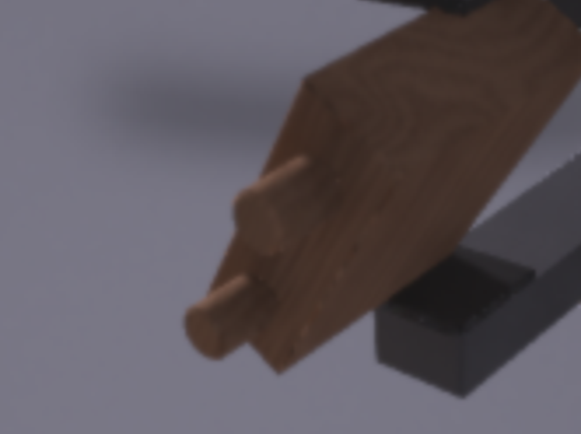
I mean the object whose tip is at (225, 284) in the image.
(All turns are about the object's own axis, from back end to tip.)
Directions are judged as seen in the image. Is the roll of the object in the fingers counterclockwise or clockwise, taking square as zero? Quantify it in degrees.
Clockwise, 32.0°
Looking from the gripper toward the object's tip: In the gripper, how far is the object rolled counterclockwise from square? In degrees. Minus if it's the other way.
+32.0
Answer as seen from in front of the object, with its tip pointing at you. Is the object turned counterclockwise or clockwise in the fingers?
Clockwise
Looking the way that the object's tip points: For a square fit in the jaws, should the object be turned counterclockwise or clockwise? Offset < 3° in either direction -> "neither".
Clockwise
